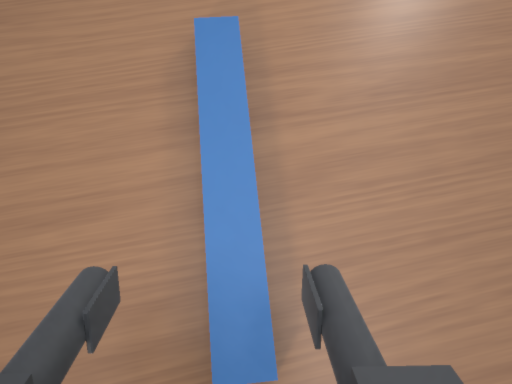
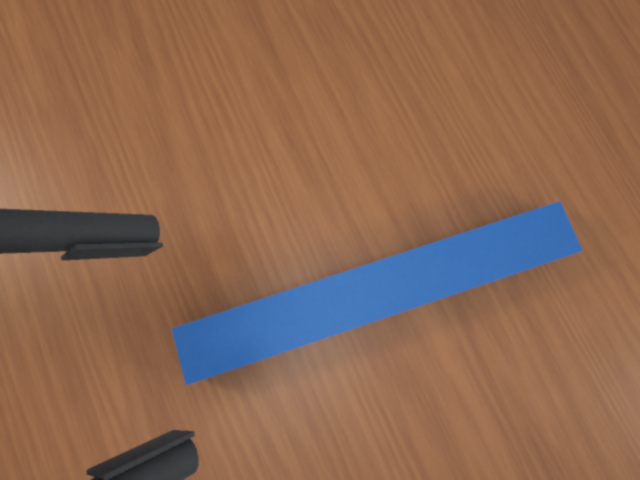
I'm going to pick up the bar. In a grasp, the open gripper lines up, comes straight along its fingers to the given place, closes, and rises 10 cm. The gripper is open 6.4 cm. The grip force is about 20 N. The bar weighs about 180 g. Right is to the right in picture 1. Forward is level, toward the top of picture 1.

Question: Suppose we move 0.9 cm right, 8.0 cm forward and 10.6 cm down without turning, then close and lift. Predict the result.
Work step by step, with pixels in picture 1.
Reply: Open fingertips: (192, 192) and (286, 192)
Their height above the table: 1.7 cm
Way in: clear.
The fingers overlap it by 1.1 cm from their tips.
Width at the pads: 3.7 cm
Once gripped, the pads press on it about 10° from head-on.
Weight: about 180 g
Center of mass: (228, 171)
The pads can hold that.
Answer: It's held firmly, and lifts cleanly.

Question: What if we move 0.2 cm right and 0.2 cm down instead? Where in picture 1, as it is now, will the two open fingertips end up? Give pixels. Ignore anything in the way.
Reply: (127, 284) and (307, 282)

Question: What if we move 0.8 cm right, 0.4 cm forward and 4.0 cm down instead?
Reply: (163, 290) and (305, 288)

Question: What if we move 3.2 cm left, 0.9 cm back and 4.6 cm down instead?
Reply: (72, 322) and (217, 320)

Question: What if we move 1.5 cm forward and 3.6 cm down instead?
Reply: (146, 264) and (289, 263)

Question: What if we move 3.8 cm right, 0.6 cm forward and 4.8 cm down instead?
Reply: (231, 289) and (366, 288)

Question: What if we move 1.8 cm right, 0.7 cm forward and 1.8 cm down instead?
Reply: (180, 275) and (338, 273)

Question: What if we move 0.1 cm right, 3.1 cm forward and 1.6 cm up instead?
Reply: (122, 182) and (308, 182)

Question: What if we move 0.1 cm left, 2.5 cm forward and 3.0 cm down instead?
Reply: (142, 238) and (286, 237)
